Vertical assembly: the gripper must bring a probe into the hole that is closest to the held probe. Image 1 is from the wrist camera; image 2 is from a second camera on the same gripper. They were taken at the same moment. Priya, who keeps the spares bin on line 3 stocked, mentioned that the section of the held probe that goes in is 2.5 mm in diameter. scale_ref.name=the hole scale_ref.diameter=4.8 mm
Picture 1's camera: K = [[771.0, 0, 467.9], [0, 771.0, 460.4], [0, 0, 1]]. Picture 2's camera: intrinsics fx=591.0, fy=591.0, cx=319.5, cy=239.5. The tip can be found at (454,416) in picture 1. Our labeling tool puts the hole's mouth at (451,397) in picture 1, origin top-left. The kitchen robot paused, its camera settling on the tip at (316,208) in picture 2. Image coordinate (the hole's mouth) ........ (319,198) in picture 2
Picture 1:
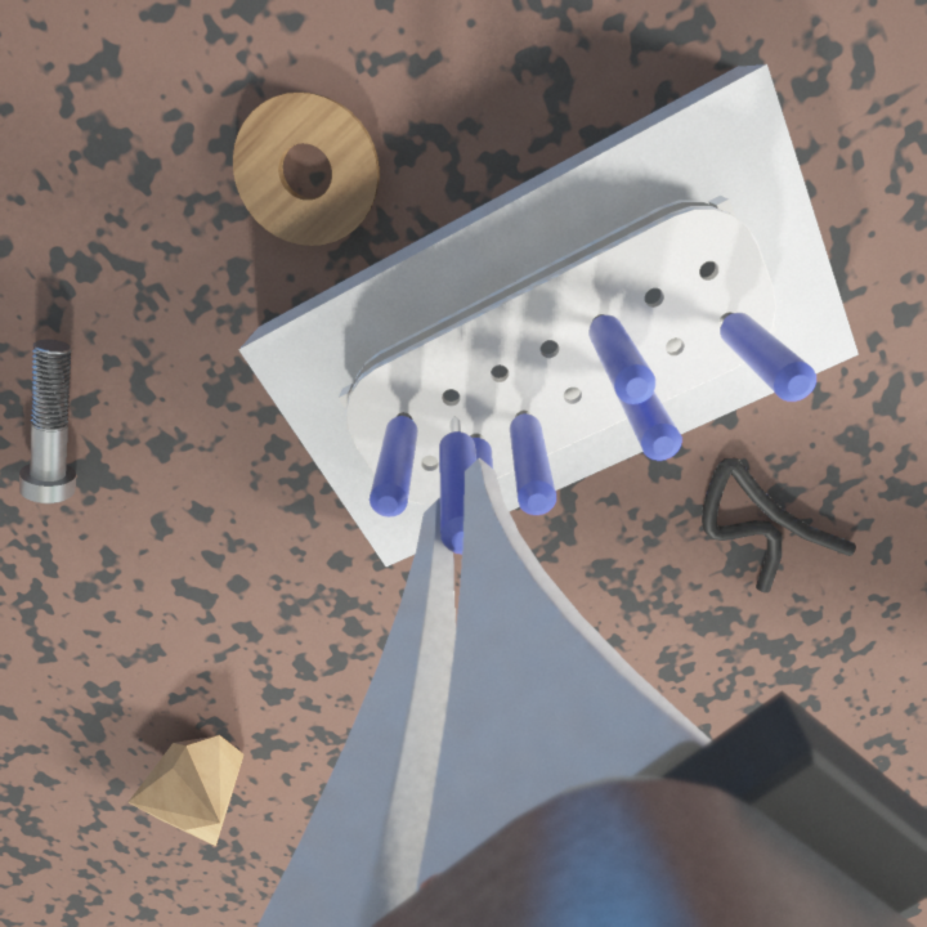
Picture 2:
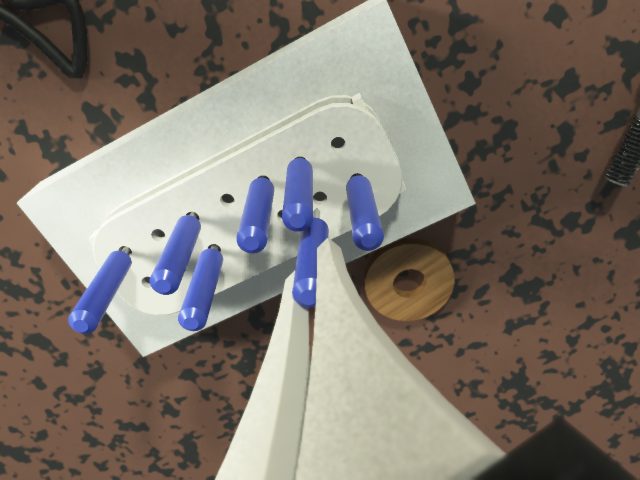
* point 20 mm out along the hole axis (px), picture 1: (449,428)
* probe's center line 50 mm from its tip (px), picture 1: (462,525)
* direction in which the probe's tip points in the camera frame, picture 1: [-0.04, -0.46, 0.89]
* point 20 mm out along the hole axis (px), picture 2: (320,223)
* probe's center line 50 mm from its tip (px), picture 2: (309,285)
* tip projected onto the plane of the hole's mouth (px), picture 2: (316,195)
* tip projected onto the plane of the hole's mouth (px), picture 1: (455,400)
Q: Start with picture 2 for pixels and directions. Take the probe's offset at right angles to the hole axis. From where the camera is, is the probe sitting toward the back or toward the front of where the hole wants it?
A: front
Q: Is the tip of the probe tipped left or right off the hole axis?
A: right
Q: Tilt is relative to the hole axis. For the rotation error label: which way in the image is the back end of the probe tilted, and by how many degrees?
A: Left, 2.5°
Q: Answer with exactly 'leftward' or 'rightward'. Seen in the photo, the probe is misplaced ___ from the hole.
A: leftward
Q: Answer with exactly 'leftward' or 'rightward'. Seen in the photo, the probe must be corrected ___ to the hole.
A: rightward
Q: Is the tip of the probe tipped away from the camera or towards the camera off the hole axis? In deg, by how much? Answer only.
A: away, 1.5°
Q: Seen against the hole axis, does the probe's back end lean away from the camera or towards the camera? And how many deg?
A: towards, 1.5°
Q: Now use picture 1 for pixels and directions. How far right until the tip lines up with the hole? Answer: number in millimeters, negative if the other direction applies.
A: -1.2
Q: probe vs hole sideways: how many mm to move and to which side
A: 1.2 mm, left
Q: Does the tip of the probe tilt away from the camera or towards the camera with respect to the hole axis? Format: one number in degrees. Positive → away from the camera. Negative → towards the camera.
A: -1.3
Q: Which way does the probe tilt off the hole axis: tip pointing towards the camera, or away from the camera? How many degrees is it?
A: towards, 1.3°
